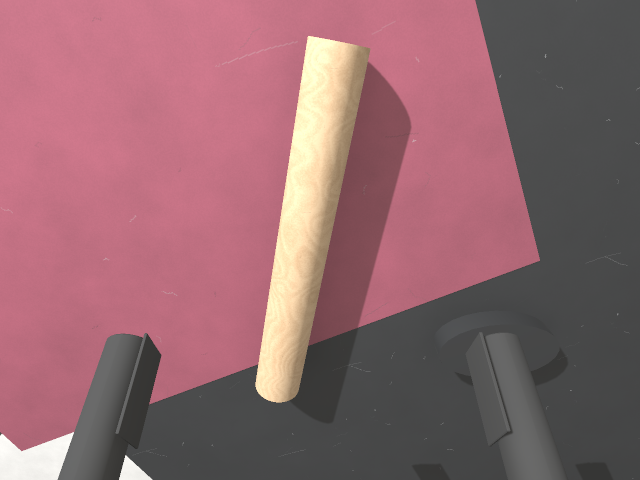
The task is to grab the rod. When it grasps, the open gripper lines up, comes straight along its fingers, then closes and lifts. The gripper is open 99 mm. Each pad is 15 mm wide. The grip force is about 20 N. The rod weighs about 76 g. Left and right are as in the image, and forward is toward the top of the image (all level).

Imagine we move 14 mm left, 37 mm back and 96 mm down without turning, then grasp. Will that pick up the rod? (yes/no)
yes

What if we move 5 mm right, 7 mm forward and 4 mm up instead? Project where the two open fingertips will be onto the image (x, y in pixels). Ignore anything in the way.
(162, 334) and (495, 333)

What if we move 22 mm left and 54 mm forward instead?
(32, 176) and (419, 177)
